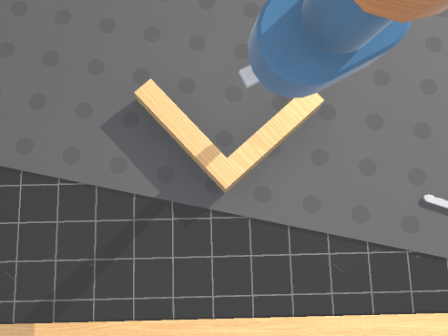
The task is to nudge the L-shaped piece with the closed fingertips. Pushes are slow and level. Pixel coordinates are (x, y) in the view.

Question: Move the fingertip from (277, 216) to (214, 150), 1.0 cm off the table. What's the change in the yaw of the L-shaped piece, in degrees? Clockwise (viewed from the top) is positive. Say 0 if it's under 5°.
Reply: 21
